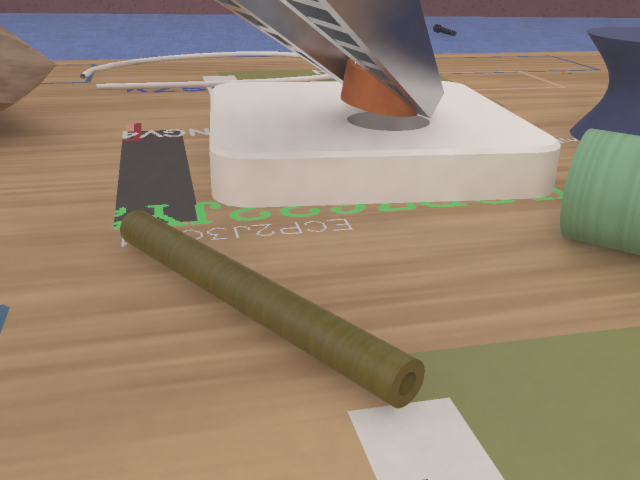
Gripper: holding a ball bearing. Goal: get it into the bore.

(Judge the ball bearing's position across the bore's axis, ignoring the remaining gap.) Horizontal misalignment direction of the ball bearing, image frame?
left
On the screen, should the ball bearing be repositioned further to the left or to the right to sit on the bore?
It should be repositioned further to the right.
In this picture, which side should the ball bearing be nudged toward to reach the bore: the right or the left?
It should be nudged toward the right.
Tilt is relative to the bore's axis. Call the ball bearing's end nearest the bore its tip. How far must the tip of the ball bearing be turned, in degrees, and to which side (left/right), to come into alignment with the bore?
9 degrees, right
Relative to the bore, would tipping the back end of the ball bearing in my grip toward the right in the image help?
No
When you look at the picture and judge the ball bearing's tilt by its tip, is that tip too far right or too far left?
The tip is too far left.
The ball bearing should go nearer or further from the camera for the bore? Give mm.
Nearer, 2.3 mm.
